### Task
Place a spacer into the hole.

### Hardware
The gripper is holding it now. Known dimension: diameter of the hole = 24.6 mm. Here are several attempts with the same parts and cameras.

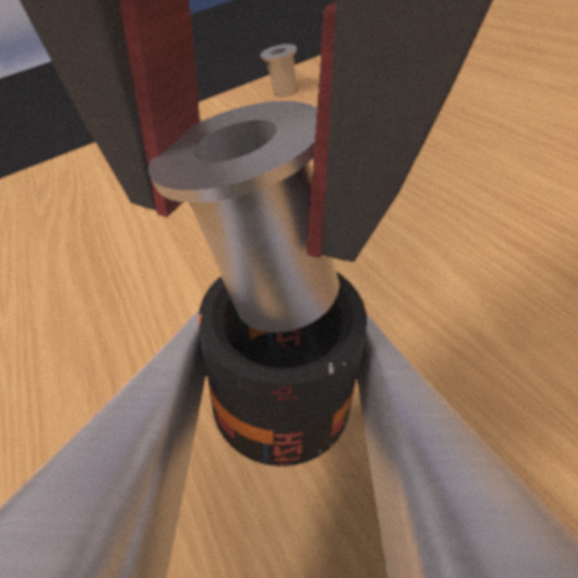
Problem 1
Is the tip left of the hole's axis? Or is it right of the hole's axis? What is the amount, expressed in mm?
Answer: 1 mm right
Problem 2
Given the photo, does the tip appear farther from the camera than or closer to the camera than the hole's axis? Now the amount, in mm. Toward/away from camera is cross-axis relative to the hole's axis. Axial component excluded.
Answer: 1 mm farther

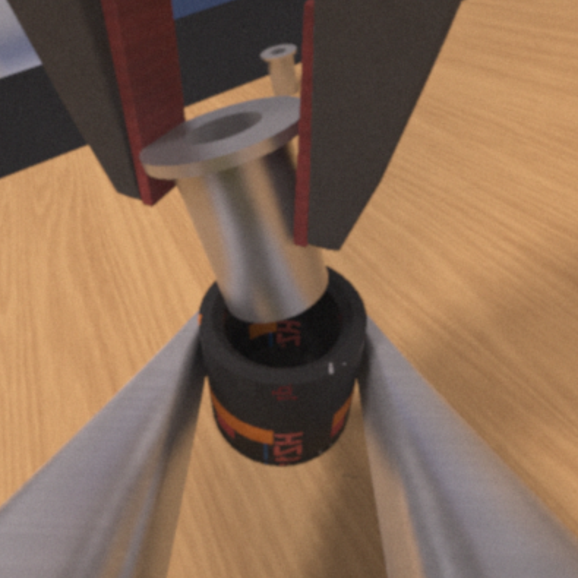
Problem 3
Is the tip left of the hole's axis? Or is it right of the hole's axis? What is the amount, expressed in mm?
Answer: 1 mm left
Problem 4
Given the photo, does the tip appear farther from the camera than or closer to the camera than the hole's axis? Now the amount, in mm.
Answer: 2 mm farther
